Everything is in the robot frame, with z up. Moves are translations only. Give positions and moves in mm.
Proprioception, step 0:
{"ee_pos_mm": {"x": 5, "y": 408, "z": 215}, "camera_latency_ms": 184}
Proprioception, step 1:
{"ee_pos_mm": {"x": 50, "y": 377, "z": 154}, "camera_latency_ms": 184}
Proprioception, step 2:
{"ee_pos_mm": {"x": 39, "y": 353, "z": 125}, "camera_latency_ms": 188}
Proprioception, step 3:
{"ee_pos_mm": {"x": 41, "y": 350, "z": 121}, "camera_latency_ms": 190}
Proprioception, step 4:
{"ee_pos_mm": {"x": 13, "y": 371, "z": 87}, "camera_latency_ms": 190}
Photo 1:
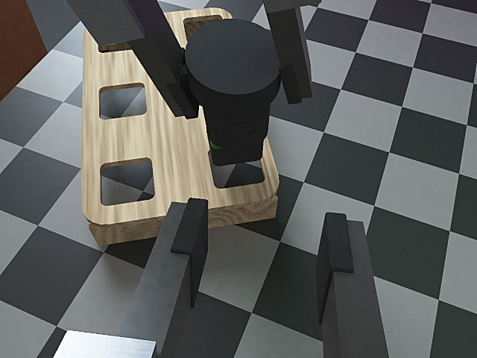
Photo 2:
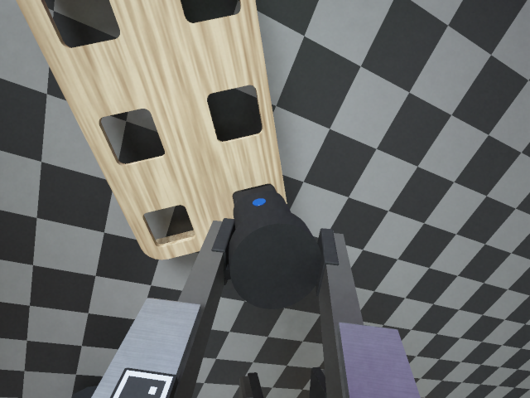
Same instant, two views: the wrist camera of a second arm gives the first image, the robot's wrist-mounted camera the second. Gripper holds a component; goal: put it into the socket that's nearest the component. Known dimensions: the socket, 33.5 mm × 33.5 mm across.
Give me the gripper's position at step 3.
{"x": 41, "y": 350, "z": 121}
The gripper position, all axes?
{"x": 13, "y": 371, "z": 87}
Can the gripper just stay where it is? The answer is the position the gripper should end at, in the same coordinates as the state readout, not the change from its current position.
{"x": 13, "y": 371, "z": 87}
